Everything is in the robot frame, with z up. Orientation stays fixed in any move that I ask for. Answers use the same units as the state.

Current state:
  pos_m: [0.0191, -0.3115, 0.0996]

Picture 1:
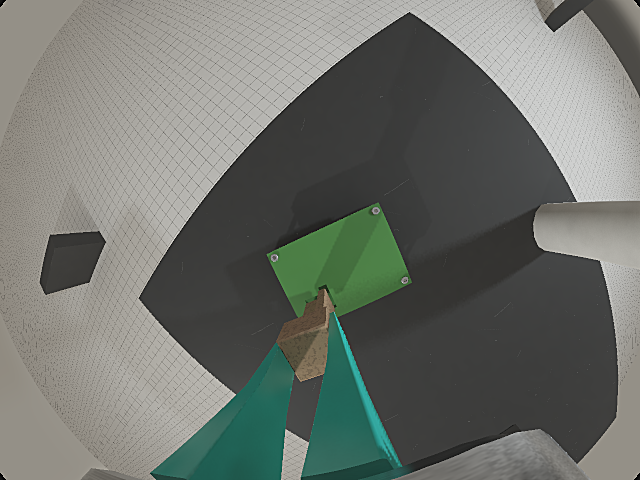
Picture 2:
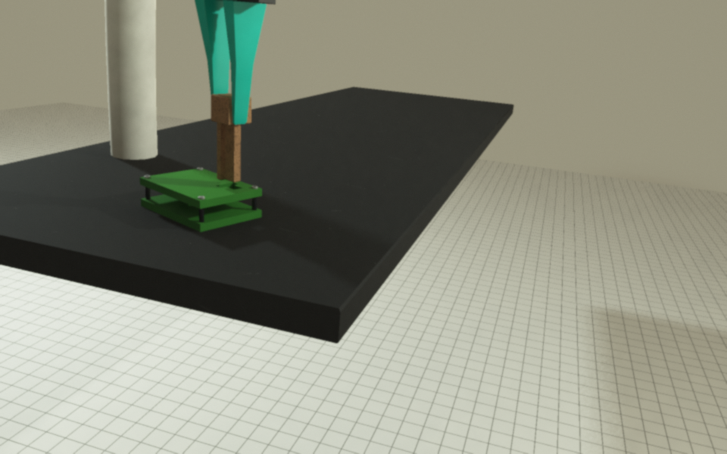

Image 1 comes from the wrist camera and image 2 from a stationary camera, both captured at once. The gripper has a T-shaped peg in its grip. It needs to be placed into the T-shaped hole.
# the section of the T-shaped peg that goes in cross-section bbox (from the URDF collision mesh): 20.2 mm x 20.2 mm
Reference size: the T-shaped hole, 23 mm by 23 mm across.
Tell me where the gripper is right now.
[0.0191, -0.3115, 0.0996]
